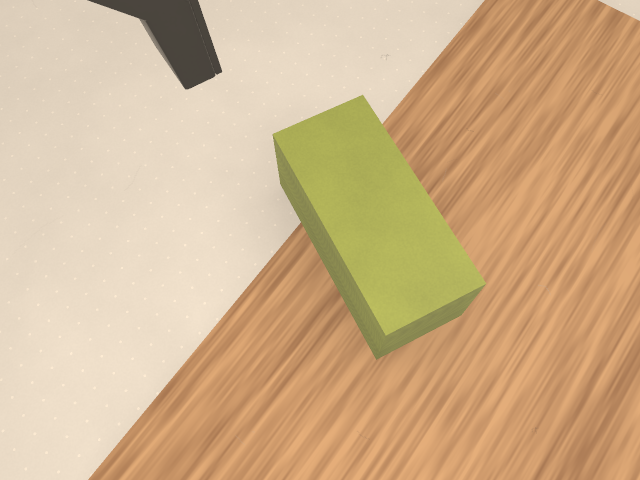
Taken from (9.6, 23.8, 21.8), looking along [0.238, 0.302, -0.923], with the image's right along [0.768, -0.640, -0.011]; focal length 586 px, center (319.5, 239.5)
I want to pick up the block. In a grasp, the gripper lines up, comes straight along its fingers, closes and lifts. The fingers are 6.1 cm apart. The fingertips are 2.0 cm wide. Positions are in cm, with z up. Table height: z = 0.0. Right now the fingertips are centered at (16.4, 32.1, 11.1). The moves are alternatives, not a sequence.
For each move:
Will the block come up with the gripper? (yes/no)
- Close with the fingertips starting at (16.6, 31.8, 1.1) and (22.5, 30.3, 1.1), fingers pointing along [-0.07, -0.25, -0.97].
no
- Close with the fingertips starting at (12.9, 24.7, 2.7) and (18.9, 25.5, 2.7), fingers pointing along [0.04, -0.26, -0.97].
yes
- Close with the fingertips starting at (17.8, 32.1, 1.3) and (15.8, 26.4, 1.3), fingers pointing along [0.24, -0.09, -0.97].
no
